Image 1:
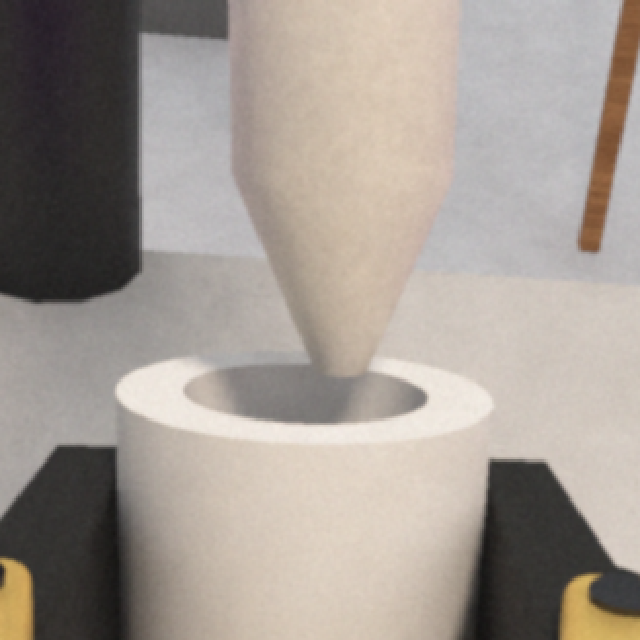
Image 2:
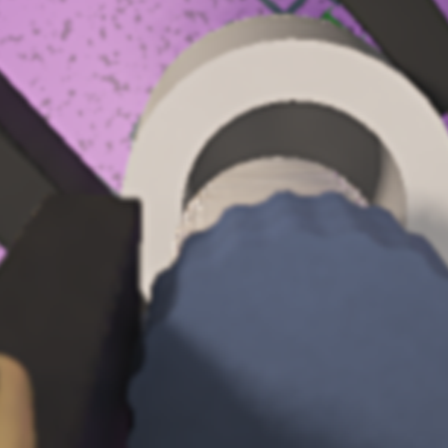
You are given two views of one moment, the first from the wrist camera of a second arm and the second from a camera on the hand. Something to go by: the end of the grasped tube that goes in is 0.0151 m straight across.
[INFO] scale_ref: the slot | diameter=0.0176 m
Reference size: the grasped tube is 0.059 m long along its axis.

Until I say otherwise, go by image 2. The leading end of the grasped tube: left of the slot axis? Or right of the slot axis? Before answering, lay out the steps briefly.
Tip at (271,233), slot at (295,211)
Gap along the axis ≈ 1.7 mm
Pushed straight in, it lands at (270,229)
Its miss has a component of 25.1 px left
Scale that way ≈ 12.91 px/mm
Offset = 25.1 / 12.91 = 1.9 mm
So: left
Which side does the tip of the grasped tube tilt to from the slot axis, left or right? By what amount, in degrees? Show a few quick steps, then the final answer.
Tip at (271,233)
50 mm back along its center line: (311,378)
If it were straight, that would be at (297,398)
The difference has a component of 14.8 px right
At about 18.93 px/mm, that's 14.8 / 18.93 = 0.8 mm
Its back end leans asin(0.8 / 50) = 1° that way, so its tip points left
So: left, 1°
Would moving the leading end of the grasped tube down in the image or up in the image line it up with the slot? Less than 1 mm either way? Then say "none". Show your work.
Tip at (271,233), slot at (295,211)
Gap along the axis ≈ 1.7 mm
Pushed straight in, it lands at (270,229)
Its miss has a component of 18.2 px down in the image
Scale that way ≈ 12.6 px/mm
Offset = 18.2 / 12.6 = 1.4 mm
So: up
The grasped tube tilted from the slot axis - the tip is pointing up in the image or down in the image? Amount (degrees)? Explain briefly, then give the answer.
Tip at (271,233)
50 mm back along its center line: (311,378)
If it were straight, that would be at (297,398)
The difference has a component of 19.0 px up in the image
At about 18.18 px/mm, that's 19.0 / 18.18 = 1.0 mm
Its back end leans asin(1.0 / 50) = 1° that way, so its tip points down in the image
So: down, 1°
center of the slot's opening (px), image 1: (306,391)
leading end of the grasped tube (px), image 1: (340,370)
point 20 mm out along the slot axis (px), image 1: (314,98)
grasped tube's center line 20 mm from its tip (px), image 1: (343,73)
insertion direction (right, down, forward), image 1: [-0.05, 0.94, 0.35]
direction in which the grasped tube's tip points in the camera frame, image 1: [-0.02, 0.93, 0.35]
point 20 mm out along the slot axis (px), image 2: (306,259)
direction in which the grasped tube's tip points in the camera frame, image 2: [-0.14, -0.18, 0.97]
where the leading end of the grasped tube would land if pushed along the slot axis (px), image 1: (339,393)
